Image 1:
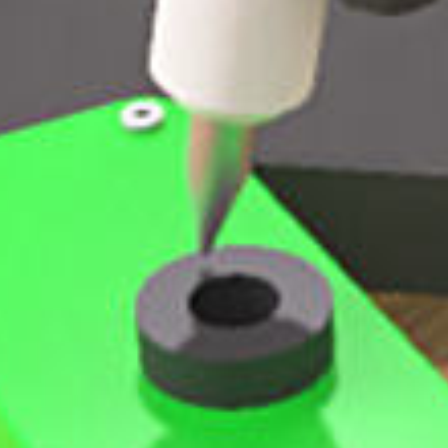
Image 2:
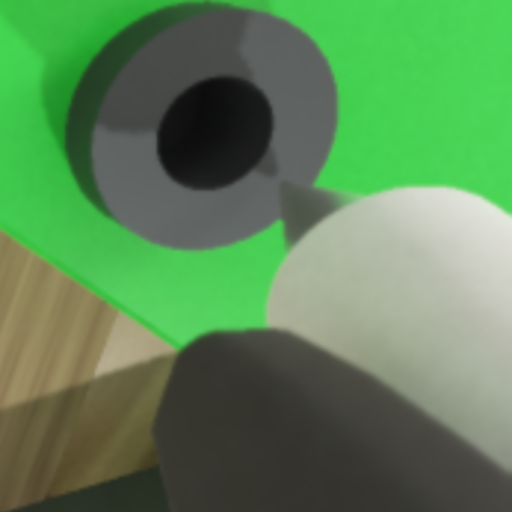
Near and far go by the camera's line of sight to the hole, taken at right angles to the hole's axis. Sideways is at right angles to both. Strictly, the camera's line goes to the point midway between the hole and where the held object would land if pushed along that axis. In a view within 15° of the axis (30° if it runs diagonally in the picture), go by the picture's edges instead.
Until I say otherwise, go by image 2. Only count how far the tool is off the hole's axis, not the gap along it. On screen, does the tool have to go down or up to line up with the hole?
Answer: Up

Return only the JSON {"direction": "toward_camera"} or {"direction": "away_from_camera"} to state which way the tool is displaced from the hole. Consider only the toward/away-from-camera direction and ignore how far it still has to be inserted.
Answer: {"direction": "away_from_camera"}

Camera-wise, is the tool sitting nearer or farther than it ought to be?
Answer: farther

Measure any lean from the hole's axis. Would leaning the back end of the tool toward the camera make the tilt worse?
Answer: Yes

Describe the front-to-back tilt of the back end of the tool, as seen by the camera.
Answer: Leaning toward the camera

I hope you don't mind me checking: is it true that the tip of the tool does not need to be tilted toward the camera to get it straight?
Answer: No

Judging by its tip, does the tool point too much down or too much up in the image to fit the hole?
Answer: up

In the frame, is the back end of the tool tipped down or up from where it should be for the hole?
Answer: down
